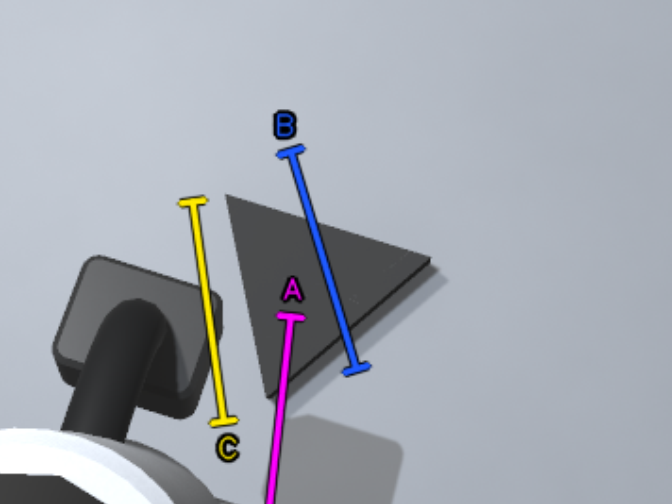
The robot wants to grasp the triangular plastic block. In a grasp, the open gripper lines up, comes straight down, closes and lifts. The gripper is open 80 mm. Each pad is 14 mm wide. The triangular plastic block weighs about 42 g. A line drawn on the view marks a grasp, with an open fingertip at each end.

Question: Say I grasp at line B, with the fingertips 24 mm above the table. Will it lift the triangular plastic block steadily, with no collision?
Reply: No
